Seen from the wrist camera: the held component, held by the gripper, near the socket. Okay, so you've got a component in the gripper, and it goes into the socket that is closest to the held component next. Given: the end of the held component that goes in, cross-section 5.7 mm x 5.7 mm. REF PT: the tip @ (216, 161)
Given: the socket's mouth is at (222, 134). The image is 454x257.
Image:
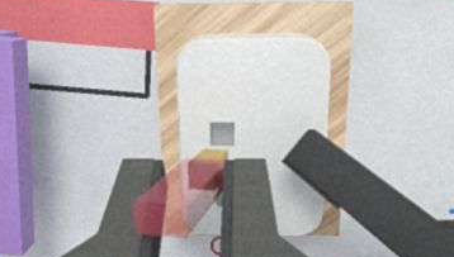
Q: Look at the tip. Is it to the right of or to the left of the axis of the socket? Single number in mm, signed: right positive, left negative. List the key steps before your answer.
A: Tip at (216, 161), socket at (222, 134)
Gap along the axis ≈ 21.0 mm
Pushed straight in, it lands at (221, 138)
Its miss has a component of 1.1 px left
Scale that way ≈ 3.81 px/mm
Offset = 1.1 / 3.81 = 0.3 mm
Answer: -0.3
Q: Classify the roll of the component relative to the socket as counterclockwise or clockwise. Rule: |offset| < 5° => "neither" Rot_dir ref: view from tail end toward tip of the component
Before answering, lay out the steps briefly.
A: Across its tip, its midline runs from (204, 160) to (228, 161)
Matched to the socket, that would run from (204, 160) to (228, 161)
So it's rolled about 0°
Answer: neither
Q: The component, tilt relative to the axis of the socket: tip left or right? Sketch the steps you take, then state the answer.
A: Tip at (216, 161)
30 mm back along its center line: (172, 207)
If it were straight, that would be at (206, 209)
The difference has a component of 34.6 px left
At about 5.66 px/mm, that's 34.6 / 5.66 = 6.1 mm
Its tail end leans asin(6.1 / 30) = 12° that way, so its tip points right
Answer: right
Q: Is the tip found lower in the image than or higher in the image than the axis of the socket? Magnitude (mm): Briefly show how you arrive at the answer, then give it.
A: Tip at (216, 161), socket at (222, 134)
Gap along the axis ≈ 21.0 mm
Pushed straight in, it lands at (221, 138)
Its miss has a component of 4.1 px toward the bottom of the picture
Scale that way ≈ 3.71 px/mm
Offset = 4.1 / 3.71 = 1.1 mm
Answer: lower, 1.1 mm
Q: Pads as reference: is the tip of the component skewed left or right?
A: right
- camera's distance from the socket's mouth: 14.4 cm
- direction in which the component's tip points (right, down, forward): [0.25, -0.33, 0.91]
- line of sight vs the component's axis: 22°
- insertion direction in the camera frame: [0.05, -0.34, 0.94]
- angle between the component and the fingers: 34°
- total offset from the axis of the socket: 1.2 mm
